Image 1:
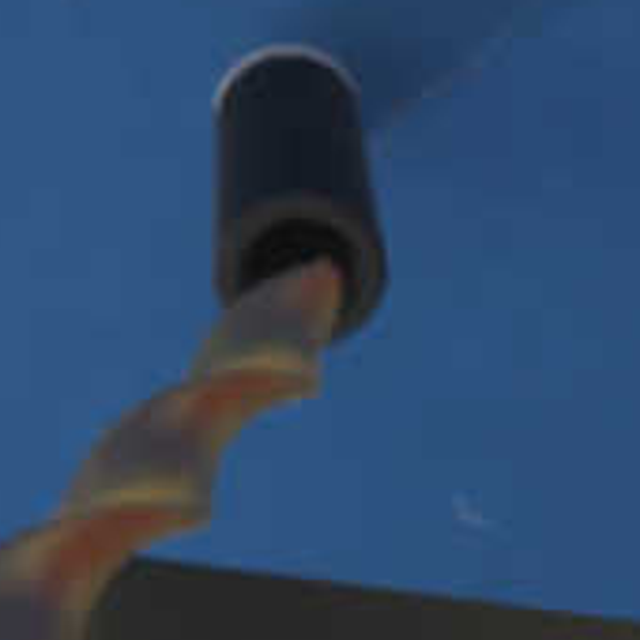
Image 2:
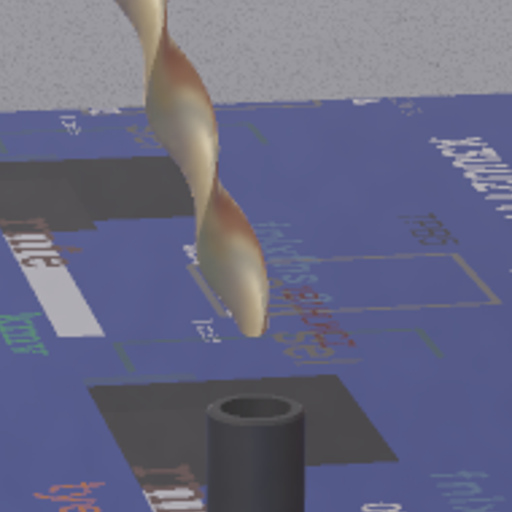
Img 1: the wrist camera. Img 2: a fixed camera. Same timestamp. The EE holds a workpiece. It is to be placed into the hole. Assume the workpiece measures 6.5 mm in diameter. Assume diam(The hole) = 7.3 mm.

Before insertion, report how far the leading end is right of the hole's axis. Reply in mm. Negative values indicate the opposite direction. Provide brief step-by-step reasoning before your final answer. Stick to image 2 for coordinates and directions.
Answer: Leading end at (252, 324), hole at (256, 407)
Gap along the axis ≈ 8.3 mm
Pushed straight in, it lands at (252, 404)
Its miss has a component of 4.0 px left
Scale that way ≈ 10.01 px/mm
Offset = 4.0 / 10.01 = 0.4 mm
Answer: -0.4
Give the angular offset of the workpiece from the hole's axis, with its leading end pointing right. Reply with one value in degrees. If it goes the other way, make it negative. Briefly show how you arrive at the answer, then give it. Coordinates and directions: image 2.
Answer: Leading end at (252, 324)
30 mm back along its center line: (159, 53)
If it were straight, that would be at (254, 25)
The difference has a component of 94.3 px left
At about 10.36 px/mm, that's 94.3 / 10.36 = 9.1 mm
Its rear end leans asin(9.1 / 30) = 18° that way, so its leading end points right
Answer: +18
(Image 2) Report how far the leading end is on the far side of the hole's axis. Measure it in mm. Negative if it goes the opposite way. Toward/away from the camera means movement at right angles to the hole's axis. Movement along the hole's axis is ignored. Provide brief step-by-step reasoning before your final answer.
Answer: Image 2: leading end at (252, 324), hole at (256, 407)
Image 1: leading end at (309, 312), hole at (299, 275)
Let g be the gap along the axis, d the offset away from image 2's camera, and s the offset to the right in image 2
s ≈ -0.4 mm
In image 2 it looks 8.2 mm out along the axis: 0.96 g + 0.29 d = 8.2
In image 1 it looks 2.0 mm out along the axis: 0.38 g - 0.74 d + 0.55 s = 2.0
Solving: g = 8.2 mm, d = 1.2 mm
Answer: +1.2
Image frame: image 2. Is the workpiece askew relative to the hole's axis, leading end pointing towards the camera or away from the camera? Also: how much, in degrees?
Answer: 9 deg away
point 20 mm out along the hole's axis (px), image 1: (312, 424)
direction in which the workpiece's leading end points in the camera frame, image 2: [0.30, 0.83, 0.47]
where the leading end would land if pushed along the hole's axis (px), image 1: (304, 257)
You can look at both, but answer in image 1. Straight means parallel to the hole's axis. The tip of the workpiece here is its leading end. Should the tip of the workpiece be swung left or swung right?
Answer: It should be swung left.
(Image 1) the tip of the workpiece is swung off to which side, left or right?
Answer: right
